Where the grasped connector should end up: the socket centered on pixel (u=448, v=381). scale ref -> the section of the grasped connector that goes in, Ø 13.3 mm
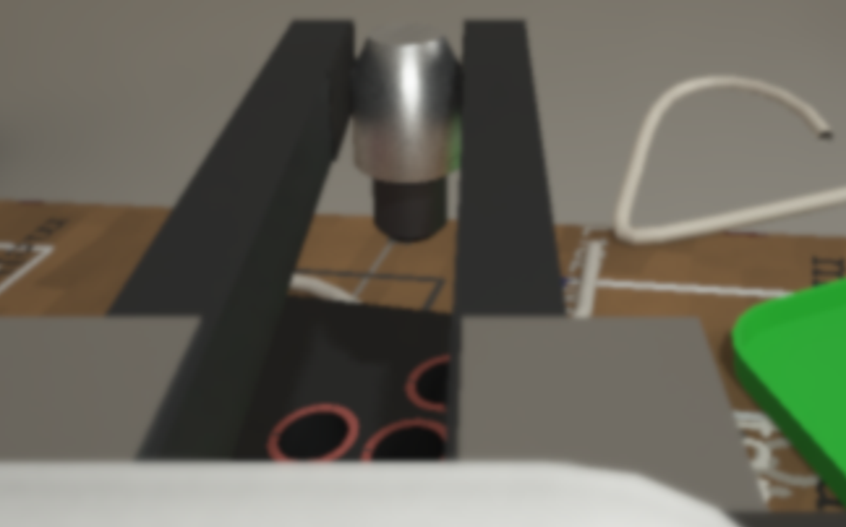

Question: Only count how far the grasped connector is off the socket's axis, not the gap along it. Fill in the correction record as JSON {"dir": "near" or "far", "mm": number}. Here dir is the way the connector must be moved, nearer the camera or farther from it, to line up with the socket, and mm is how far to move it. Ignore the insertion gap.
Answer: {"dir": "far", "mm": 11}
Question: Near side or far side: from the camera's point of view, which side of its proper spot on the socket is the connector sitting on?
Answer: Near side
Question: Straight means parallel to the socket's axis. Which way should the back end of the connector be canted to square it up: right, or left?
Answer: It should be canted left.
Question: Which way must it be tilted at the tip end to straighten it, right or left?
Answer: right
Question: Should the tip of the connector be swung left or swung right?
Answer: It should be swung right.
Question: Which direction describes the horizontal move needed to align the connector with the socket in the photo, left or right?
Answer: Right
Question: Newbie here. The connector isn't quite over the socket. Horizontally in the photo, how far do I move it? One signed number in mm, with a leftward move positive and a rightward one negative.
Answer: -3 mm
